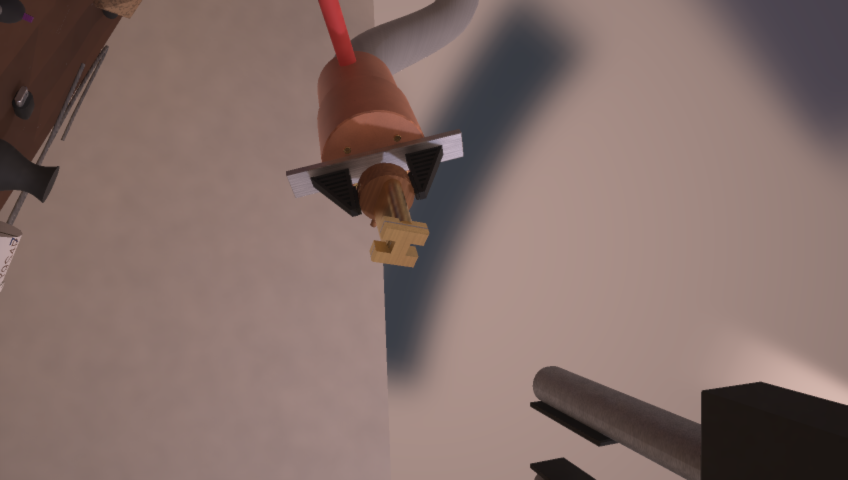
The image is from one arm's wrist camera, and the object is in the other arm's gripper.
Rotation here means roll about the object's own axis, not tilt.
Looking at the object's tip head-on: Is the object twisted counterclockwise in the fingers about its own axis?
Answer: No
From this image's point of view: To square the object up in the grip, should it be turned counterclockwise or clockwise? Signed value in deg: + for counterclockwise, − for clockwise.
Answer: 30
